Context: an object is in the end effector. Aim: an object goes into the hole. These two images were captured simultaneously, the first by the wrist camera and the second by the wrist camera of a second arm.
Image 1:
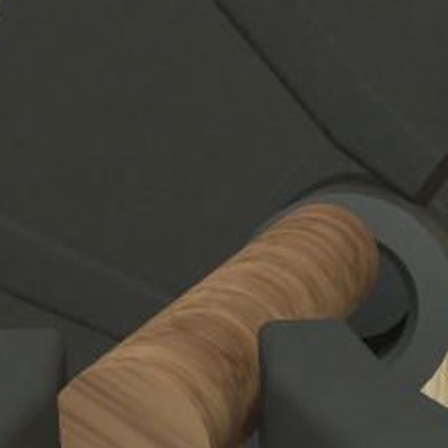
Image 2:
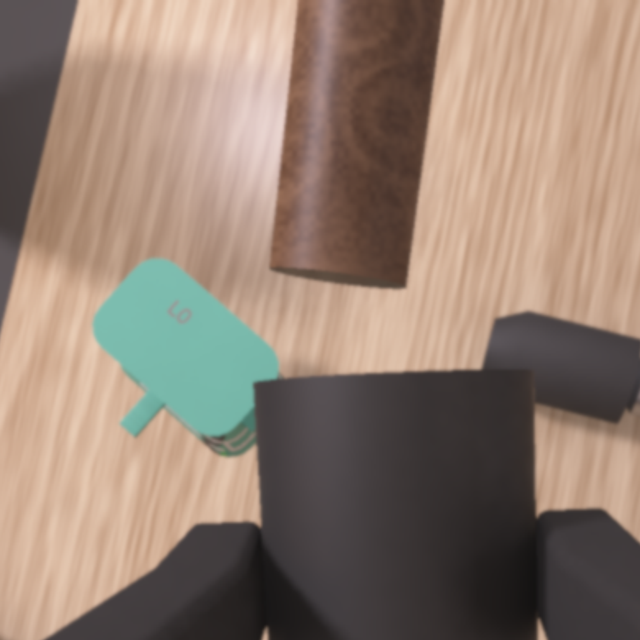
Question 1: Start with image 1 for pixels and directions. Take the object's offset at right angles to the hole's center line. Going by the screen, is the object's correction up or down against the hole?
The correction is down on the screen.
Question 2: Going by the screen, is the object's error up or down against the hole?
The error is up on the screen.
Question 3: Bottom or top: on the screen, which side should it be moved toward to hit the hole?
bottom
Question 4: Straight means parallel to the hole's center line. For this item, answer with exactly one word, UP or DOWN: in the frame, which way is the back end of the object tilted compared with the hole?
DOWN
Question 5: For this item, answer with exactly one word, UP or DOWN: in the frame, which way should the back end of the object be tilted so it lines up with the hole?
UP
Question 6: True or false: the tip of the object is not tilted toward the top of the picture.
False
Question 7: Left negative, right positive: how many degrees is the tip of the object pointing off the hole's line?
7°
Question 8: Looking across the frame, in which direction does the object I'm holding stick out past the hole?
To the left.
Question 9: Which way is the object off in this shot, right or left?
It's off to the left.
